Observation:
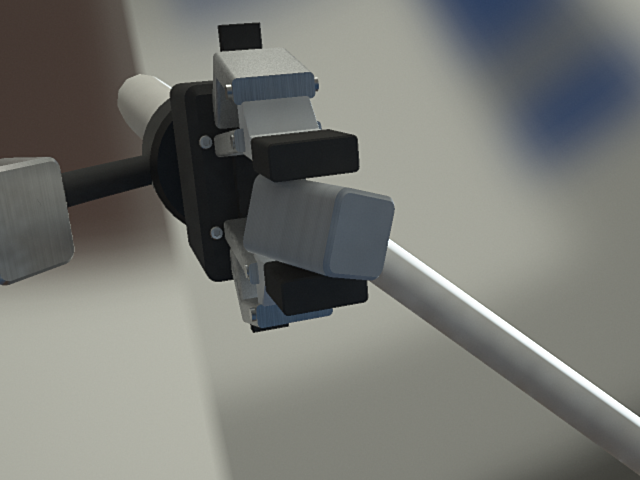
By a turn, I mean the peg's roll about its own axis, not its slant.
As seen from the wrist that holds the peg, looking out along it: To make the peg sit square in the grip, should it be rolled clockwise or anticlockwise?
Clockwise
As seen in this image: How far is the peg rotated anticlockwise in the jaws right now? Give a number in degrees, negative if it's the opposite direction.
-18.5
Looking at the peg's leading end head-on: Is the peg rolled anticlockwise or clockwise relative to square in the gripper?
Clockwise
